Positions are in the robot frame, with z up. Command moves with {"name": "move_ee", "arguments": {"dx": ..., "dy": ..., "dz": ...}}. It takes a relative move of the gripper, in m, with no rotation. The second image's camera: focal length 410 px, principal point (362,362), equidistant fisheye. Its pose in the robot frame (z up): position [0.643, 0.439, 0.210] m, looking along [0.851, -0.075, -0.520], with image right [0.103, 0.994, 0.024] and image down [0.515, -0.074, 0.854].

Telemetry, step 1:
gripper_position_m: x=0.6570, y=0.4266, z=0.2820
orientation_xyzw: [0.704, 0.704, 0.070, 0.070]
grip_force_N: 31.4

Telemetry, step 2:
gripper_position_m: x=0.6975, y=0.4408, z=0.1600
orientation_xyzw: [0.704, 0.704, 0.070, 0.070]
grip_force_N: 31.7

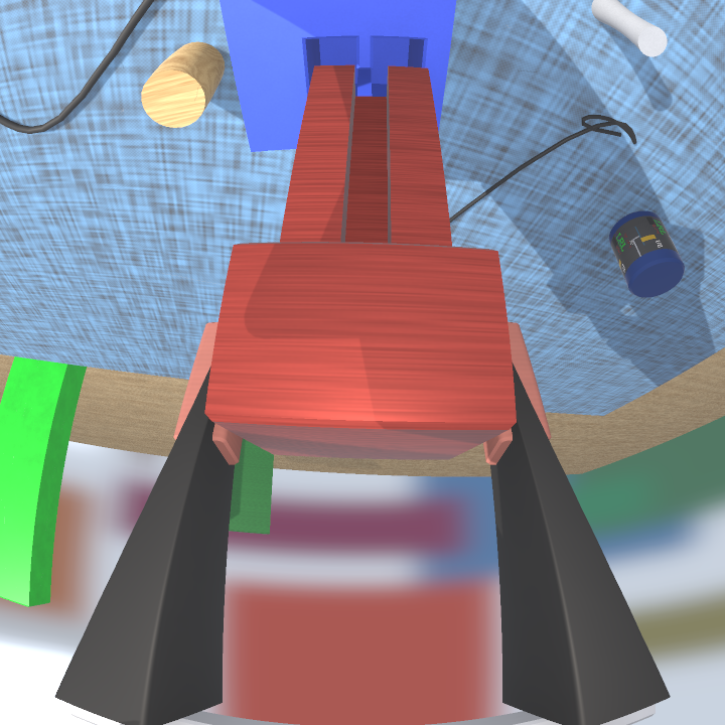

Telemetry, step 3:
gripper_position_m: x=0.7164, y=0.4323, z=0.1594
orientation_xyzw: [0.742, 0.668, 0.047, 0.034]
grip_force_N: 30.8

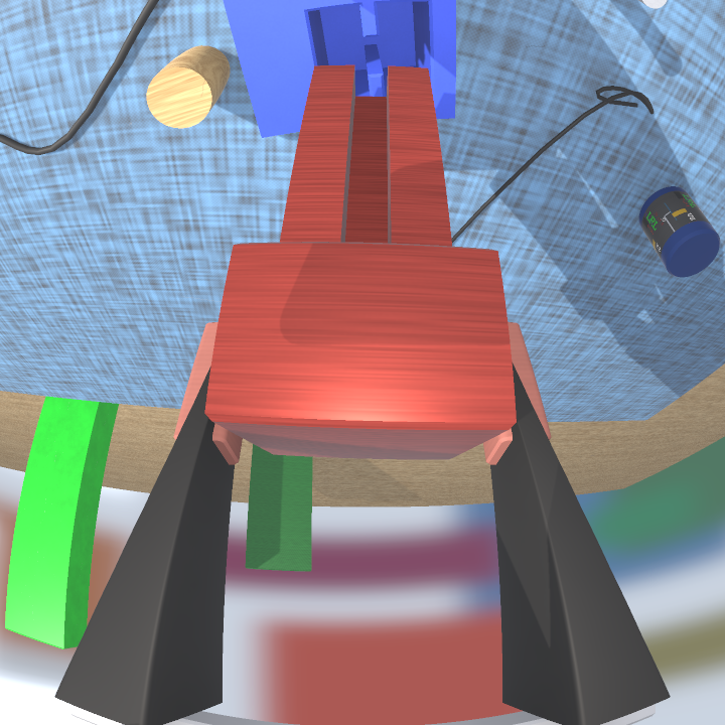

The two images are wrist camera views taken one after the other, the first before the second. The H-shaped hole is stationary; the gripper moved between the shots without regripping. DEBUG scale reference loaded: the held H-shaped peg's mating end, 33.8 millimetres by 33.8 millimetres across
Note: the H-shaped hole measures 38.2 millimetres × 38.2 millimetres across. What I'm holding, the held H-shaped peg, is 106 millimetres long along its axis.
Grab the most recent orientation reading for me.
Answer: [0.742, 0.668, 0.047, 0.034]

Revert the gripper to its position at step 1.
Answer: {"name": "move_ee", "arguments": {"dx": -0.0594, "dy": -0.0057, "dz": 0.1226}}

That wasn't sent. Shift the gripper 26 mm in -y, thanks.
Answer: {"name": "move_ee", "arguments": {"dx": 0.0000, "dy": -0.0260, "dz": 0.0000}}
